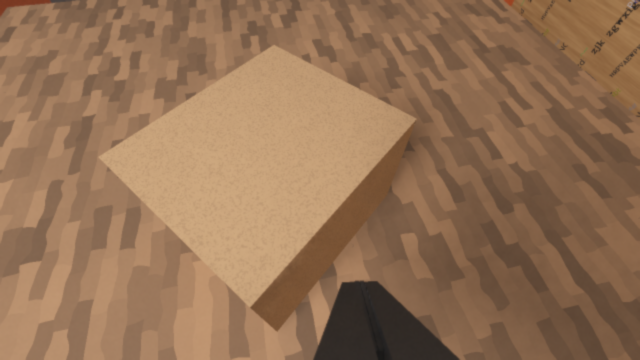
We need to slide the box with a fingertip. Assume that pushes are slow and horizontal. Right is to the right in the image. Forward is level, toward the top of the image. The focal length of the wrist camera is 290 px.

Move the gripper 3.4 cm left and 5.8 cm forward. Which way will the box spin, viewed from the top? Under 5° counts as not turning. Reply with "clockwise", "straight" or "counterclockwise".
straight

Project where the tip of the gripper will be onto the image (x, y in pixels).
(286, 171)

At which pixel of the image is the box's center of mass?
(275, 180)
